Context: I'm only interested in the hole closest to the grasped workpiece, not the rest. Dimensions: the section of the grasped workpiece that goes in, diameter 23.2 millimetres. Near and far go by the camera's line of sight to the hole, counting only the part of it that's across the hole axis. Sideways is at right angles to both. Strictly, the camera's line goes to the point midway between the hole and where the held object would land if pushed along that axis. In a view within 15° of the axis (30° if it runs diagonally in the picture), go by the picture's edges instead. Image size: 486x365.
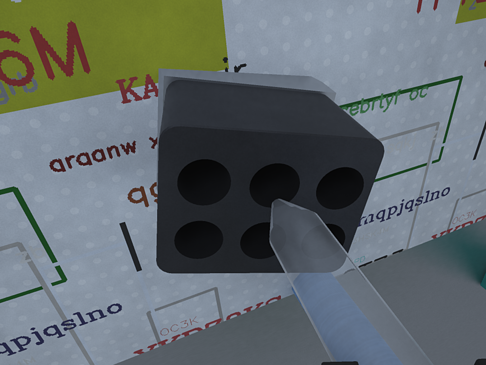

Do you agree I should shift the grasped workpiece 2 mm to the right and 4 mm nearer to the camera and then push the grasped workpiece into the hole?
No. Swing the grasped workpiece's back end 7° to the left and 5° nearer to the camera, pivoting on its tip. Then make that move, and guide it straight in.

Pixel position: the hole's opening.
[274, 186]

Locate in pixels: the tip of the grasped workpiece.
[277, 204]

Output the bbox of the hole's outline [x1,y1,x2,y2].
[249, 163, 299, 207]

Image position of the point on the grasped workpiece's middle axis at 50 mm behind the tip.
[330, 285]

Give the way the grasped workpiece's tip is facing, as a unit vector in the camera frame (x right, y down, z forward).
[-0.28, -0.52, 0.81]

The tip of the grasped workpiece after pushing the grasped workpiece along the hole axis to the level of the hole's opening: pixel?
[273, 195]

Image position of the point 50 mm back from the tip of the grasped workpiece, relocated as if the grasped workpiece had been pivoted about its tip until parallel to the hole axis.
[311, 286]

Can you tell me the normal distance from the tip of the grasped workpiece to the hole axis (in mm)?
5 mm
